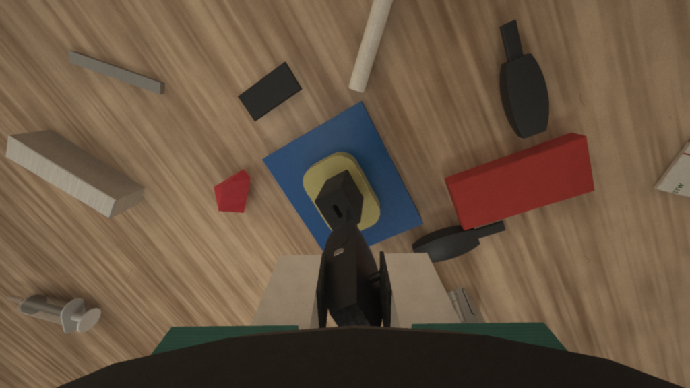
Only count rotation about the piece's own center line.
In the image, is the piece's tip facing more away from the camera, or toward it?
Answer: Away
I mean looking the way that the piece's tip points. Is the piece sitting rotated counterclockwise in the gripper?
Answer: Yes
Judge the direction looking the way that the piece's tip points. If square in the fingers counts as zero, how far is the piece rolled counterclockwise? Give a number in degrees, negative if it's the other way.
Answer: 25
